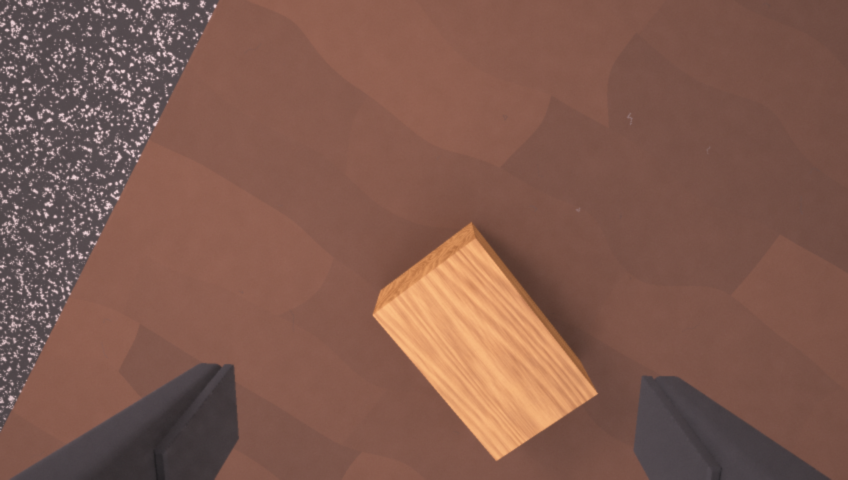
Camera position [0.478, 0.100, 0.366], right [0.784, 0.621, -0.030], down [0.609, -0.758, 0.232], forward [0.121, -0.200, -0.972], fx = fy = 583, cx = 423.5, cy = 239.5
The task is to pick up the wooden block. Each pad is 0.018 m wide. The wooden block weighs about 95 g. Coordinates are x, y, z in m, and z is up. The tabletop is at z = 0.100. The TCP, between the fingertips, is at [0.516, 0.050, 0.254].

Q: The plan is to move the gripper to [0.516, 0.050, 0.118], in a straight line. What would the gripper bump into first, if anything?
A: Nothing

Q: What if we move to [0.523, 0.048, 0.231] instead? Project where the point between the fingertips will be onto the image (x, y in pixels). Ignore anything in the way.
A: [452, 383]

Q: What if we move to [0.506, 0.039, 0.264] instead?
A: [361, 443]

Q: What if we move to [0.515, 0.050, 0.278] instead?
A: [426, 473]

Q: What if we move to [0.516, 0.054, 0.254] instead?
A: [447, 394]
